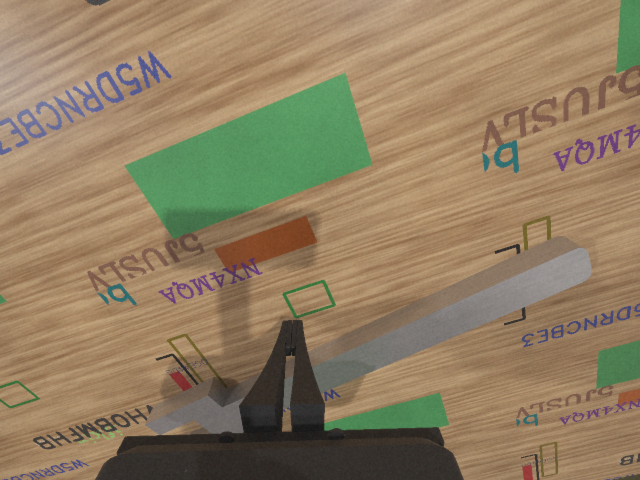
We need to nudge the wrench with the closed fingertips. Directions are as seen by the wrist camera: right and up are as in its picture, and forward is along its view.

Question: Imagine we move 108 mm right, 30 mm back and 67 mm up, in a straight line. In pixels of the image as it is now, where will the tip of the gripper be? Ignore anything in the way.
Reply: (548, 180)

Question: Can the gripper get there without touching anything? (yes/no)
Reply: yes

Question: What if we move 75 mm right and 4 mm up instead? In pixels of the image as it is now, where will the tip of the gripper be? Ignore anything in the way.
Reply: (440, 315)
